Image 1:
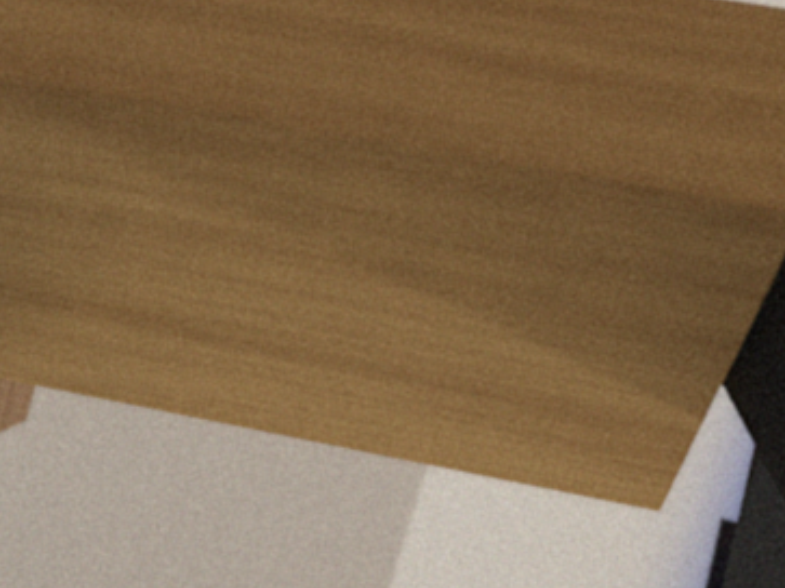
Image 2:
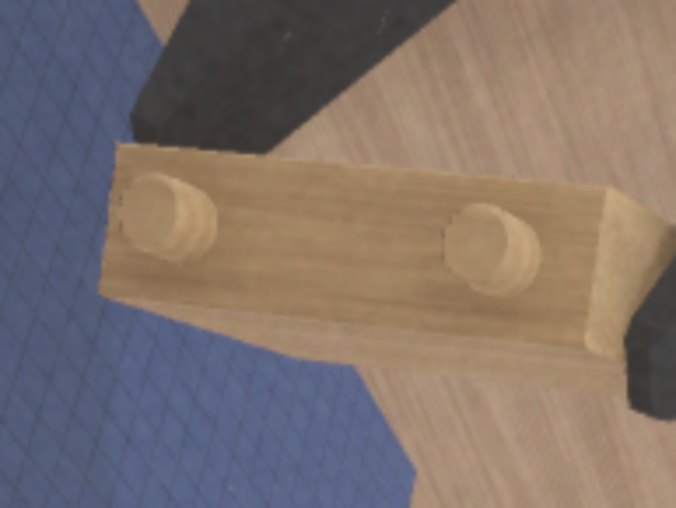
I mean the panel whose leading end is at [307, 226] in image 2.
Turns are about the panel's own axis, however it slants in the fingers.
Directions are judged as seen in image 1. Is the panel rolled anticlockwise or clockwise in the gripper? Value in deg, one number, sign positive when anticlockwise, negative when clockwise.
-15
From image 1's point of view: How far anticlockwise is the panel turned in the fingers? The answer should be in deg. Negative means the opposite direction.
-15
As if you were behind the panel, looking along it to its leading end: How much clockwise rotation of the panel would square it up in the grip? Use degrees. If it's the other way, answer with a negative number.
-15
